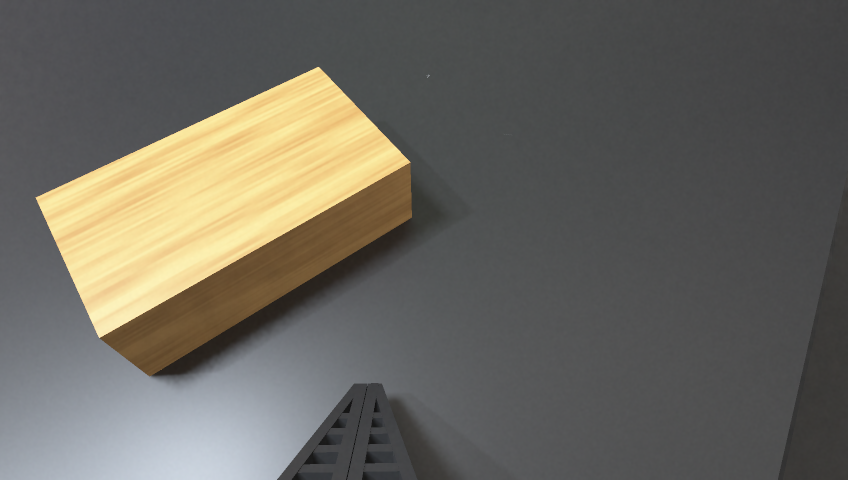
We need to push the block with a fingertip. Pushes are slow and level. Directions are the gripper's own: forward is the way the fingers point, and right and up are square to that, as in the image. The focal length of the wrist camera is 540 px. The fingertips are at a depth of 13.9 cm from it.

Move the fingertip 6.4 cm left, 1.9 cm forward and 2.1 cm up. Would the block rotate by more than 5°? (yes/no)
yes

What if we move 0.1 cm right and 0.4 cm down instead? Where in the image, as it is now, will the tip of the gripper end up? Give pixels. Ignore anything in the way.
(373, 408)
